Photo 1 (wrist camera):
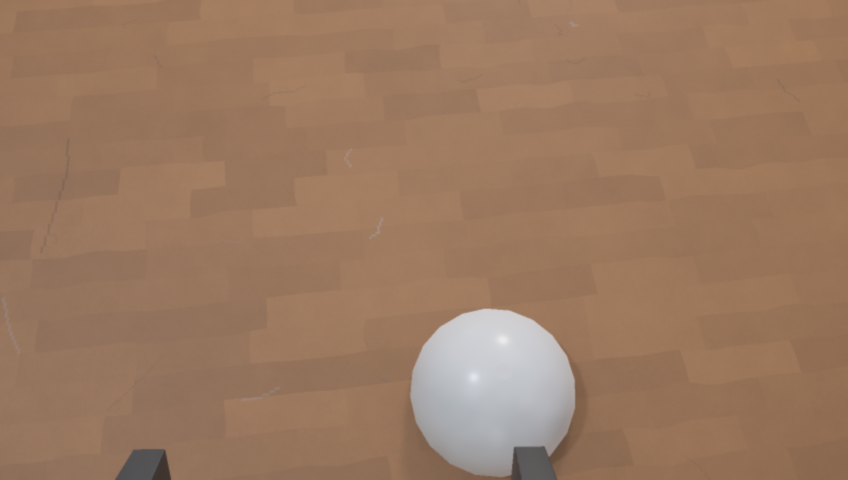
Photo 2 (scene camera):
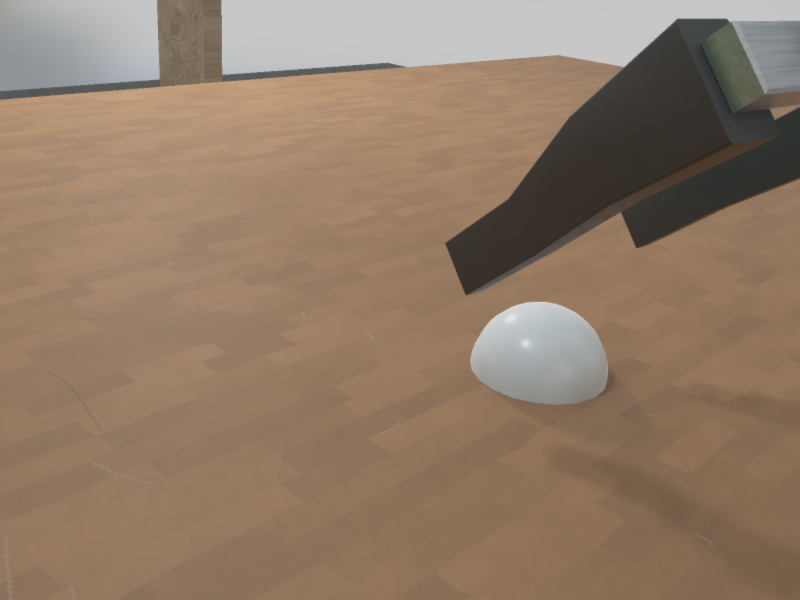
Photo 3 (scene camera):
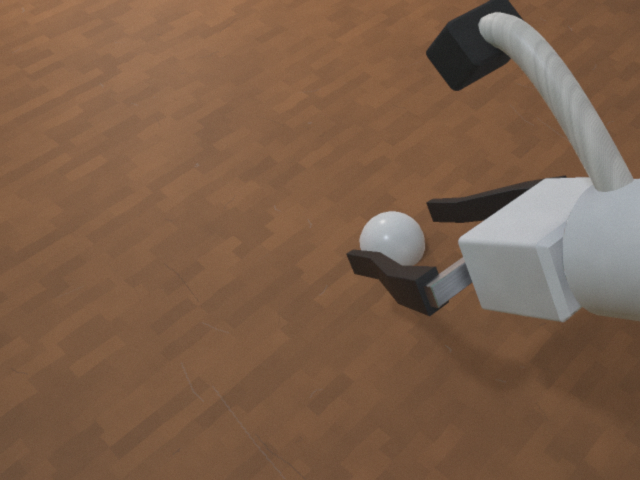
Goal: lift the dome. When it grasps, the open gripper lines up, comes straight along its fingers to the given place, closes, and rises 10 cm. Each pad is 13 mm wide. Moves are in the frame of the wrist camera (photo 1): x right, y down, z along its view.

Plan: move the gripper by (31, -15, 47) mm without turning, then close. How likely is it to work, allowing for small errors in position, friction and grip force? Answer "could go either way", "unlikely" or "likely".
unlikely

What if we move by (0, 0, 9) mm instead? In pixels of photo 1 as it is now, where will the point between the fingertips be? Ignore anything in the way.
(348, 459)

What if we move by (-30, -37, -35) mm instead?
(46, 261)
